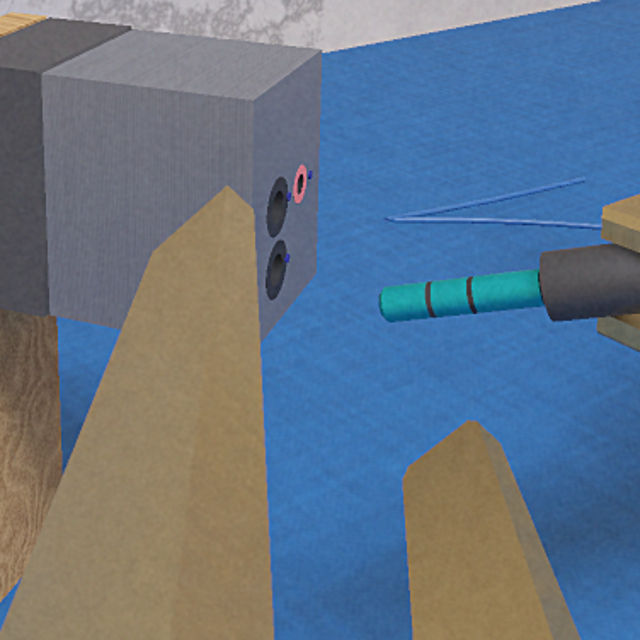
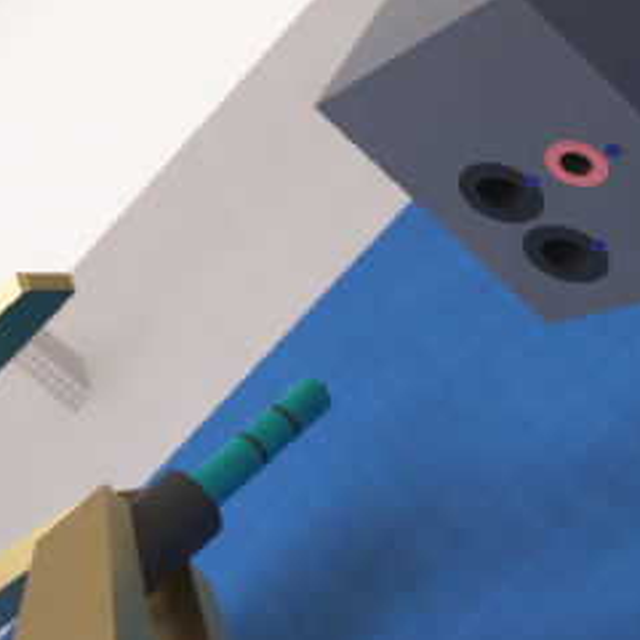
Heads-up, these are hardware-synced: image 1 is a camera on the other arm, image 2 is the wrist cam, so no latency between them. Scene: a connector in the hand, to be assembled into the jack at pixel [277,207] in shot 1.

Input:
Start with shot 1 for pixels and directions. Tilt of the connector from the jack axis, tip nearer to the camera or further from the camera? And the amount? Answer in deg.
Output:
Further, 7°
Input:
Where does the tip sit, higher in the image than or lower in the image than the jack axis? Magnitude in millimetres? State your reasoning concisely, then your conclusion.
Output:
Tip at (382, 305), jack at (277, 207)
Gap along the axis ≈ 30.4 mm
Pushed straight in, it lands at (227, 276)
Its miss has a component of 77.0 px toward the bottom of the picture
Scale that way ≈ 5.1 px/mm
Offset = 77.0 / 5.1 = 15.1 mm
Final answer: Lower, 15.1 mm
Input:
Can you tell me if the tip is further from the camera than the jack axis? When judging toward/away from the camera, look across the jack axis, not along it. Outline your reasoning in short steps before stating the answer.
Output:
Shot 1: tip at (382, 305), jack at (277, 207)
Shot 2: tip at (319, 390), jack at (500, 193)
Let g be the gap along the axis, d the offset away from shot 1's camera, and s the offset downward in shot 1
s ≈ 15.1 mm
In shot 1 it looks 21.4 mm out along the axis: 0.95 g + 0.32 d - 0.01 s = 21.4
In shot 2 it looks -9.9 mm across the axis (right is positive): 0.81 d + 0.59 s = -9.9
Solving: g = 30.5 mm, d = -23.2 mm
Final answer: No
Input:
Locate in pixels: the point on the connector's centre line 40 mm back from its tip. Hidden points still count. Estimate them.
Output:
(608, 279)
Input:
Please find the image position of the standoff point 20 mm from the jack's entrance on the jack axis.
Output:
(370, 221)
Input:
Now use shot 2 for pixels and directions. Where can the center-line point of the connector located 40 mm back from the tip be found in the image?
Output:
(146, 543)
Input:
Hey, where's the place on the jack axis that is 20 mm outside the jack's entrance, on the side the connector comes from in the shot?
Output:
(446, 292)
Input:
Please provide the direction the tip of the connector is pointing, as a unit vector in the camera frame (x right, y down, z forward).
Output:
[0.74, -0.52, 0.43]
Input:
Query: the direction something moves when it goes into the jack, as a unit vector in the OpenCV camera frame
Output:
[0.54, -0.74, 0.39]
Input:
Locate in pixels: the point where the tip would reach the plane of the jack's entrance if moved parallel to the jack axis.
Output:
(399, 253)
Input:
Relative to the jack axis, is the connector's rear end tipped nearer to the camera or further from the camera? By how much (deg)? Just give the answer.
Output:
Nearer, 9°
